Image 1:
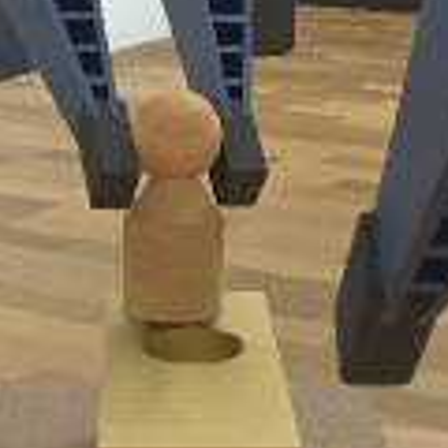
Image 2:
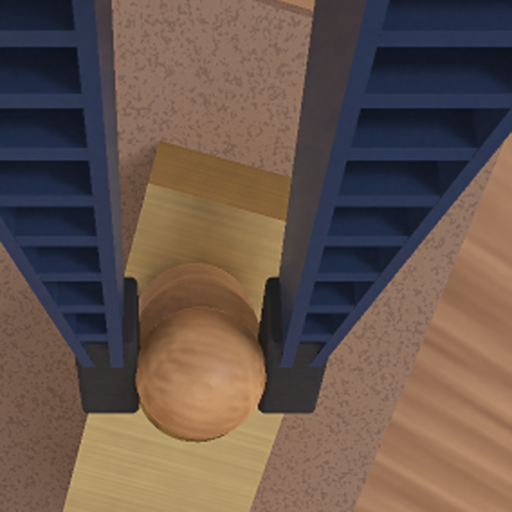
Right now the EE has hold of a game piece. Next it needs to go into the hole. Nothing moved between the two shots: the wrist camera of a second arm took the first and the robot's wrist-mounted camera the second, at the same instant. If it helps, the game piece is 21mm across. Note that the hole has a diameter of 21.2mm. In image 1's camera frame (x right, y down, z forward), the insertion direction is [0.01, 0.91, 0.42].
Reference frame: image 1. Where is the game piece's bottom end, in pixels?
[172, 314]
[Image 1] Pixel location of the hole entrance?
[192, 345]
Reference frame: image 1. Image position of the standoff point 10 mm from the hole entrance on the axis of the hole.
[193, 298]
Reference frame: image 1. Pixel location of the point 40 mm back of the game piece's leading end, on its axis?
[175, 118]
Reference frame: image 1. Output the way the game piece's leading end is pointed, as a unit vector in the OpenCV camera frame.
[-0.01, 0.97, 0.26]
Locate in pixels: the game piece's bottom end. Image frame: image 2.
[193, 322]
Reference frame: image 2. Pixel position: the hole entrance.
[195, 390]
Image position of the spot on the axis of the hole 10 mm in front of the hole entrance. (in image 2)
[193, 414]
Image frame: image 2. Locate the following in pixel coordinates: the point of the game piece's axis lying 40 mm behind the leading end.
[201, 379]
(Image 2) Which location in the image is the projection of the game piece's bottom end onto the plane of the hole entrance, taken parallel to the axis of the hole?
[194, 319]
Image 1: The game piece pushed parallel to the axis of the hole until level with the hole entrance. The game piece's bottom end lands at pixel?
[172, 323]
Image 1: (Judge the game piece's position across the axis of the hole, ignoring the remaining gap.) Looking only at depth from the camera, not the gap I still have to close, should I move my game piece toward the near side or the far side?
Toward the near side.
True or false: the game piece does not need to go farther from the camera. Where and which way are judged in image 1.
True
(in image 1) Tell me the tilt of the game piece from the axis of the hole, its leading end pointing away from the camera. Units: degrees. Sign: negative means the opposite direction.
-10.0
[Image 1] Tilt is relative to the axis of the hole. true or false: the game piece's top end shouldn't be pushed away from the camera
true
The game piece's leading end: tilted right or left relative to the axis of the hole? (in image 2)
left
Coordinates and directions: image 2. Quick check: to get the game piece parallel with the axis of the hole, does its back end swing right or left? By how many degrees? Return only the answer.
left, 2.6°
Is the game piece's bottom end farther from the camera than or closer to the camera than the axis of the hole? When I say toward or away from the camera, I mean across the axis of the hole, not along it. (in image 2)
closer
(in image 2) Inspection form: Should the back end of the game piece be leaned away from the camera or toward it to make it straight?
The back end should be leaned 9.7° away from the camera.
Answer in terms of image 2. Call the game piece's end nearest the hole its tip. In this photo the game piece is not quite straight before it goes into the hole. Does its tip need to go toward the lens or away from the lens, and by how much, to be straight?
Toward the lens, 9.7°
